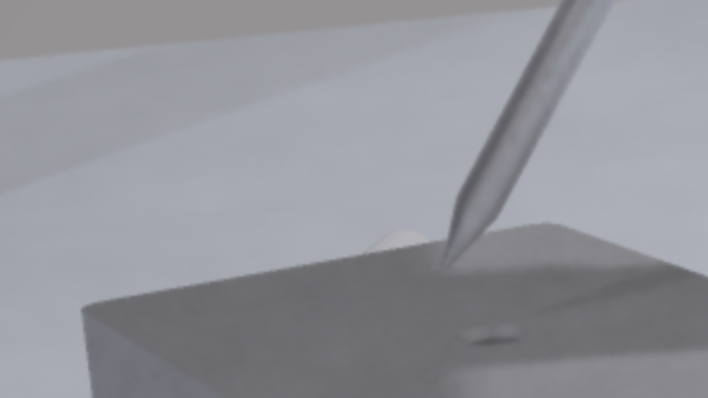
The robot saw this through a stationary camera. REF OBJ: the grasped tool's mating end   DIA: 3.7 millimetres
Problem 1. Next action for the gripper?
Swing the grasped tool's upper end 33° left, pivoting on its tip. Shift the grasped tool 3.6 mm right and 2.7 mm to the far side. Then slide it straight in.
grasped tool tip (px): (444, 267)
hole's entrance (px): (494, 334)
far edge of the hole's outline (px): (494, 327)
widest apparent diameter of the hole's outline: 58 px
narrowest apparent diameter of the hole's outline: 15 px
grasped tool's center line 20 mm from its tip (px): (562, 49)
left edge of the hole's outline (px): (465, 337)
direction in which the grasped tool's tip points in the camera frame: [-0.48, 0.86, 0.19]
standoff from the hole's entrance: 6.6 mm
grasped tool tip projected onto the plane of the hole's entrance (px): (451, 346)
